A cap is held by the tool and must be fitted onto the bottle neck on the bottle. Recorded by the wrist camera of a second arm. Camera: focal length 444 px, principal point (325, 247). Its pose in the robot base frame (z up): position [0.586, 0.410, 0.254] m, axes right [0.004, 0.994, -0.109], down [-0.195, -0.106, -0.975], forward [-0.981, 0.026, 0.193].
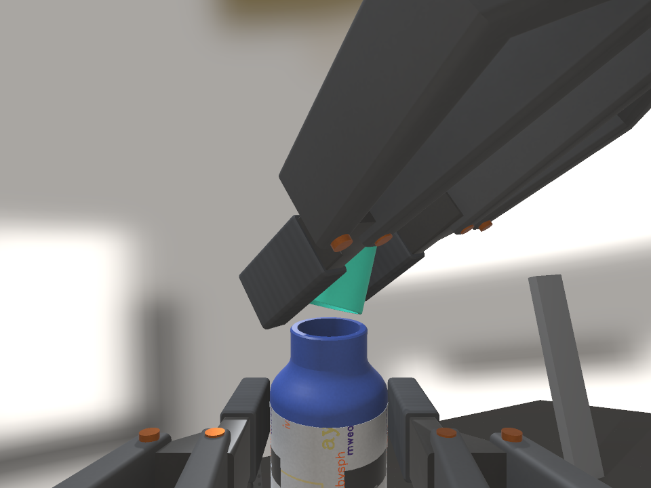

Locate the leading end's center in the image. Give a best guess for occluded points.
(318, 304)

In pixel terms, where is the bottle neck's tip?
(328, 326)

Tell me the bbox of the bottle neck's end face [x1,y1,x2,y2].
[291, 317, 365, 338]

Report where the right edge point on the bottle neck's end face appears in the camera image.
(365, 326)

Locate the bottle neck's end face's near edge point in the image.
(329, 338)

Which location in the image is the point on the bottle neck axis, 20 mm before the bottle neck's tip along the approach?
(328, 268)

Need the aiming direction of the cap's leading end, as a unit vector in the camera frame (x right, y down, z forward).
[-0.23, 0.96, -0.17]

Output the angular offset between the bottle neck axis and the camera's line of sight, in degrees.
73

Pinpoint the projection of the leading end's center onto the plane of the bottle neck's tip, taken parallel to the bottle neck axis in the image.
(318, 330)

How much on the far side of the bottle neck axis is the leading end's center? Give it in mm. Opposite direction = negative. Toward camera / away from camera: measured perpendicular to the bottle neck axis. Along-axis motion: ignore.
-4

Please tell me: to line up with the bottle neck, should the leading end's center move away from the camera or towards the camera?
Away

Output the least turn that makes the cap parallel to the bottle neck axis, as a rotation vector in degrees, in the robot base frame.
[13, 15, -6]

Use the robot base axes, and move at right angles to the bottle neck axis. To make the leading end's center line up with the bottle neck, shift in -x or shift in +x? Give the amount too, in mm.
4 mm -x

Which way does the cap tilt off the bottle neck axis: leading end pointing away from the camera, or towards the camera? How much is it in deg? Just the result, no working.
16° towards

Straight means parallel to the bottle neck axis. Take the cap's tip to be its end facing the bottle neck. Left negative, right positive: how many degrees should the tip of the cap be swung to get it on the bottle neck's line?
13°

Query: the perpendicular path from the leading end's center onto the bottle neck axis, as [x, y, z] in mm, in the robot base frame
[-4.0, 3.6, 0.9]
